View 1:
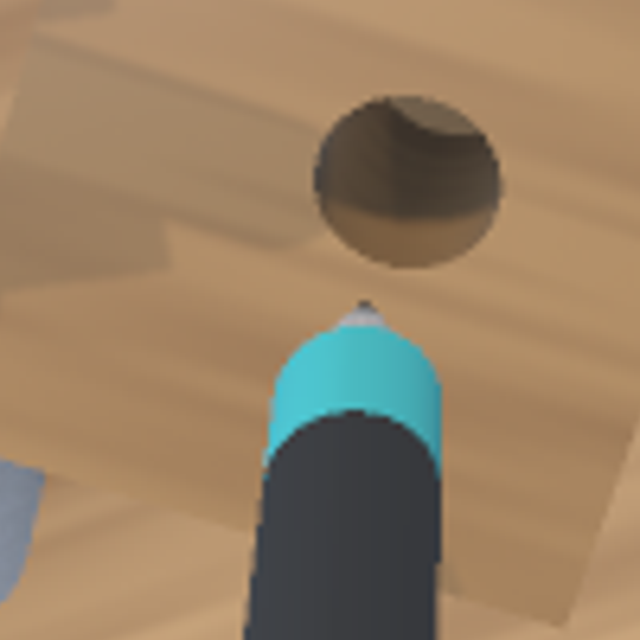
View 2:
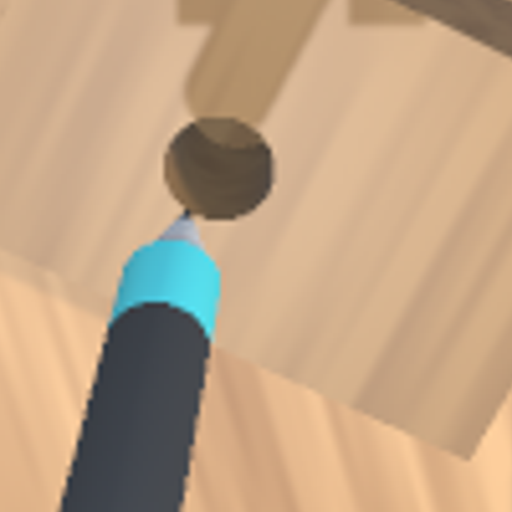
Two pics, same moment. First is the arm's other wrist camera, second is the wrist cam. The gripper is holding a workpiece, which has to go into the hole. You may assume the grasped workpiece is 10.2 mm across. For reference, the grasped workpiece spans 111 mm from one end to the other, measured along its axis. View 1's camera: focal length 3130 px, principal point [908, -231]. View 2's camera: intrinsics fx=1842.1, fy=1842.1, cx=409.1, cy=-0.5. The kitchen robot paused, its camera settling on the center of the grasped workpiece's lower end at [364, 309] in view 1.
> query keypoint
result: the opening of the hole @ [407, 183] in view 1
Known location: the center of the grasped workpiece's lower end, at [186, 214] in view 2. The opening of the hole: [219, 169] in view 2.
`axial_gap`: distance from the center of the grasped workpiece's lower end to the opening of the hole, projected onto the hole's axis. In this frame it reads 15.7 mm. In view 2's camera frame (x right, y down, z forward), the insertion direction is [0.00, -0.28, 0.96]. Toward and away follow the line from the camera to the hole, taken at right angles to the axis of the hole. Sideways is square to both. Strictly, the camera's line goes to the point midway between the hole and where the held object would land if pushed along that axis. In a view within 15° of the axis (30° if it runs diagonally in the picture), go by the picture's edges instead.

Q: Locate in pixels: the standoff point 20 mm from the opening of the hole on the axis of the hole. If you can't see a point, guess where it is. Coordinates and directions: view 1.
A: [359, 309]
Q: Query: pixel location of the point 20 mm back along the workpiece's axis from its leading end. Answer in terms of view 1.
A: [354, 451]
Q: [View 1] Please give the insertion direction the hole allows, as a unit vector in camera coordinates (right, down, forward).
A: [0.00, -0.28, 0.96]
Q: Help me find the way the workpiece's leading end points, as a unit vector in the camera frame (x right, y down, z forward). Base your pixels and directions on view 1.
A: [-0.14, -0.26, 0.96]
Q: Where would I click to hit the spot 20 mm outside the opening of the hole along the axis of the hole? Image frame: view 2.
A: [200, 237]
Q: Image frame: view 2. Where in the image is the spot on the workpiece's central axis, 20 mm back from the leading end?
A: [163, 317]
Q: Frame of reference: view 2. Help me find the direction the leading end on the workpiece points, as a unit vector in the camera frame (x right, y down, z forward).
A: [0.00, -0.41, 0.91]
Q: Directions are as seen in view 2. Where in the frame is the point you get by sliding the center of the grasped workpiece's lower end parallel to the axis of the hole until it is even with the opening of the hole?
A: [202, 162]
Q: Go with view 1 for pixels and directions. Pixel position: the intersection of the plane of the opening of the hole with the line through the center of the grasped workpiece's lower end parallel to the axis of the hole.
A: [401, 210]
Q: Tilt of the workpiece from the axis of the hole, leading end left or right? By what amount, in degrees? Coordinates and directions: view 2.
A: 2.1° left
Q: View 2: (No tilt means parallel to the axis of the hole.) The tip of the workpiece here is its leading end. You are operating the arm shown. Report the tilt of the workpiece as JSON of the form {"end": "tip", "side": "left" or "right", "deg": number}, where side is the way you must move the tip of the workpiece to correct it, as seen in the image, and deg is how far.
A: {"end": "tip", "side": "right", "deg": 2.1}
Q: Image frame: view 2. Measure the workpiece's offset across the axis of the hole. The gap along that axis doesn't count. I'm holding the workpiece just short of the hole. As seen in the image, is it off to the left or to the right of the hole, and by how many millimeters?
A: To the left, 2.1 mm
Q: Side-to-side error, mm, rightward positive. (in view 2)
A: -2.1 mm
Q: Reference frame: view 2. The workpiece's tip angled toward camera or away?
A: toward
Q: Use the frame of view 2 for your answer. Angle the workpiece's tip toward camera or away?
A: away
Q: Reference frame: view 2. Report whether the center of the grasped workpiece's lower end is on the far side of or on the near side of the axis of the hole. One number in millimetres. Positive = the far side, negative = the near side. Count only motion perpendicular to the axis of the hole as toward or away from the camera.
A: -0.2
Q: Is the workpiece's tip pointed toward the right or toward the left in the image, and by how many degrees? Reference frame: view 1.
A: Toward the left, 7.0°
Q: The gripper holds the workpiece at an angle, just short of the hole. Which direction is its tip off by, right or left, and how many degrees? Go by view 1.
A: Left, 7.0 degrees
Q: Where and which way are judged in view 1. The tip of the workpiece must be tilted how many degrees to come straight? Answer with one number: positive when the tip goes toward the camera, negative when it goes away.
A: +3.8°
